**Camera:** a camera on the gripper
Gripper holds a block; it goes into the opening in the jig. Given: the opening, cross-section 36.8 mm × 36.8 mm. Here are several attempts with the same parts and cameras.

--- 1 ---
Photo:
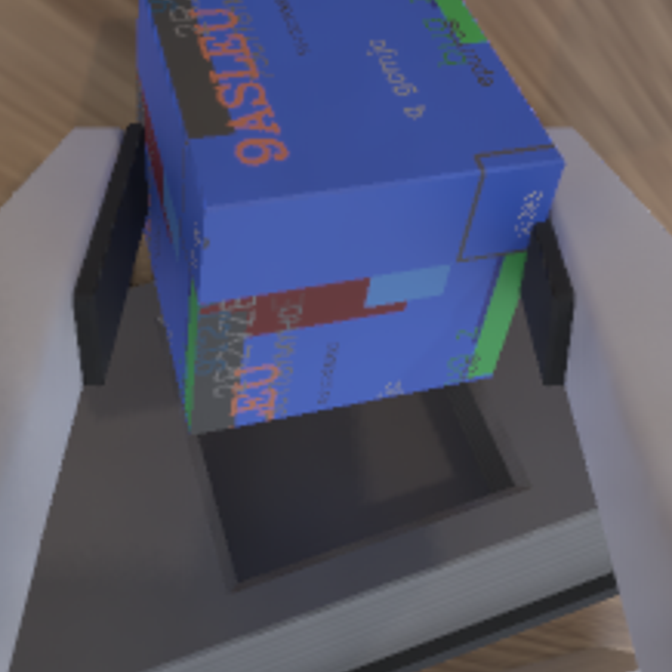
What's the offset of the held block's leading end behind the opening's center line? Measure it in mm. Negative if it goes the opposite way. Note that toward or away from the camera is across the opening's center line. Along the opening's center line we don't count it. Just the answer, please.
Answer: -1.0
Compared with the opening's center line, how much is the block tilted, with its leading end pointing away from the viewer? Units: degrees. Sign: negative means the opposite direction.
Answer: -6.4
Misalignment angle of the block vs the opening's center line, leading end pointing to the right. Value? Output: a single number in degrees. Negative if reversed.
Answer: -7.7
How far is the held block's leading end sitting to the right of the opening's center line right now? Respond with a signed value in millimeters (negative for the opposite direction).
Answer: -3.0
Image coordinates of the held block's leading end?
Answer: (303, 284)

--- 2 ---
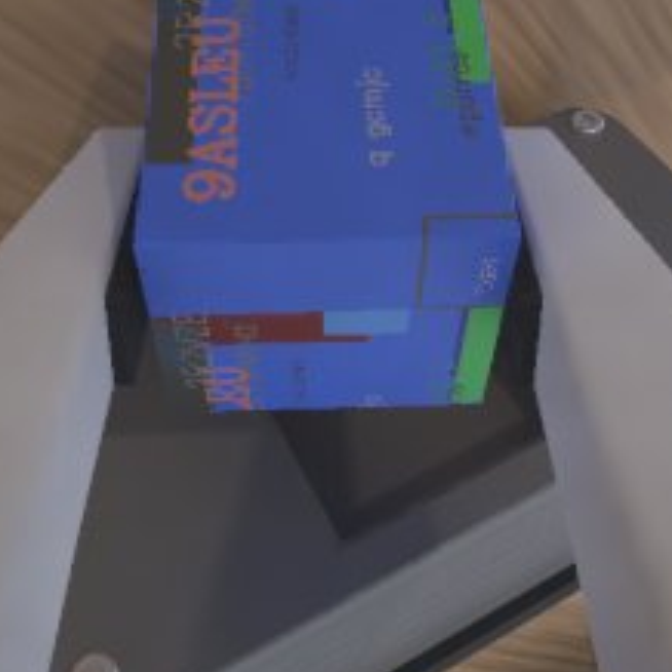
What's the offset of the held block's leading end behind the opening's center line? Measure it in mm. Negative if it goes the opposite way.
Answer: -3.6
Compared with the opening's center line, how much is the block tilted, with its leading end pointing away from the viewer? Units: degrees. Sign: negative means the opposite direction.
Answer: 6.8
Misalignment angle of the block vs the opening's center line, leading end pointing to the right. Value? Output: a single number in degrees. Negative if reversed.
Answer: -2.7
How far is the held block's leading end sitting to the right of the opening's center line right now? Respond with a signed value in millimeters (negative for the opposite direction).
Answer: -8.9
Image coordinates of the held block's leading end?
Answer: (322, 274)
